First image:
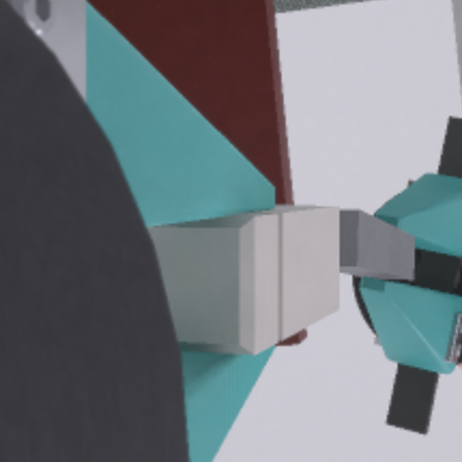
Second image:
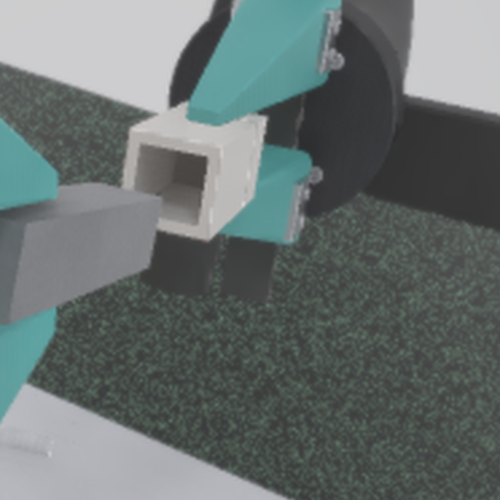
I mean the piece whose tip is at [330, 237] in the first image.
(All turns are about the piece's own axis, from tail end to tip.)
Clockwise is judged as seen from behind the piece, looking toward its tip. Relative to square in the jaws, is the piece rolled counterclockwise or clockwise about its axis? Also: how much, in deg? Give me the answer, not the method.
11° clockwise

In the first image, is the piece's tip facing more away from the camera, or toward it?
toward

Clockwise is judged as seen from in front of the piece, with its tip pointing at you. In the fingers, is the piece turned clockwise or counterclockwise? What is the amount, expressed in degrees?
11° counterclockwise

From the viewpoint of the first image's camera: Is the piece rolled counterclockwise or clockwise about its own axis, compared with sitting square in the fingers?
counterclockwise

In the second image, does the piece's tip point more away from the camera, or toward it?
away
